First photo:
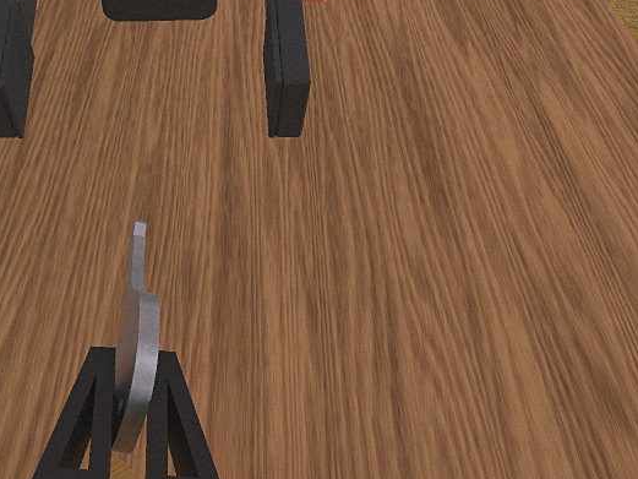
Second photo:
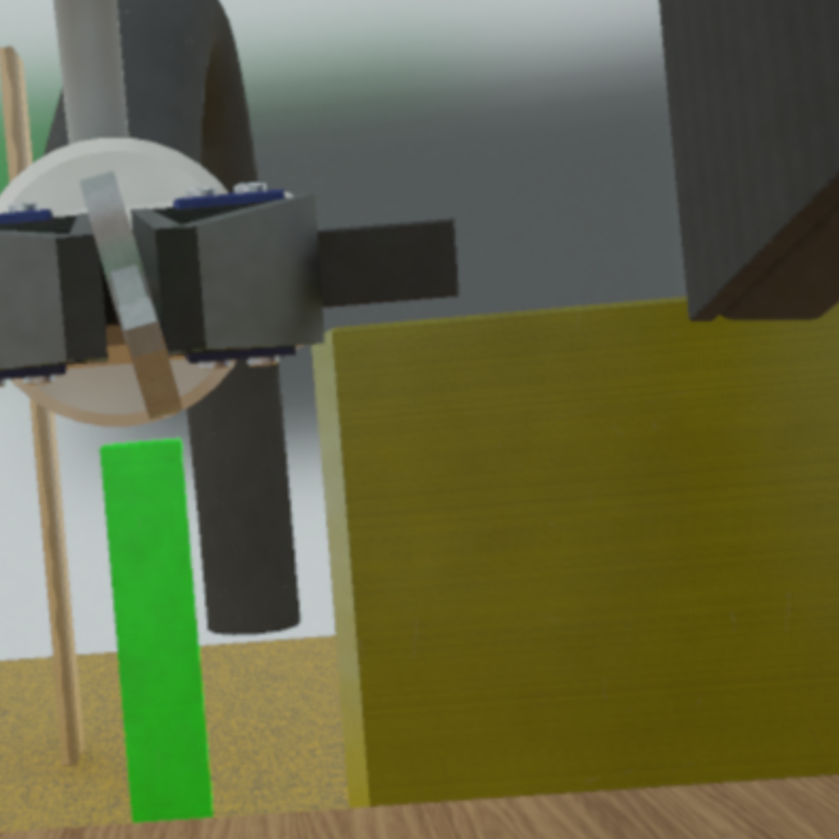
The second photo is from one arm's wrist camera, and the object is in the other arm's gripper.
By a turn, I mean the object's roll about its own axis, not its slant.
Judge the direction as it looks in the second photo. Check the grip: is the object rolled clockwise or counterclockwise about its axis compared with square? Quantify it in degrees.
12° counterclockwise
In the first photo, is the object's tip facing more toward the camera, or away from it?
Away
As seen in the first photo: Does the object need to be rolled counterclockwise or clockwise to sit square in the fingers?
Counterclockwise
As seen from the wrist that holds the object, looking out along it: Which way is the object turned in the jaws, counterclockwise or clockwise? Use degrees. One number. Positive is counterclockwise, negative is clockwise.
-12
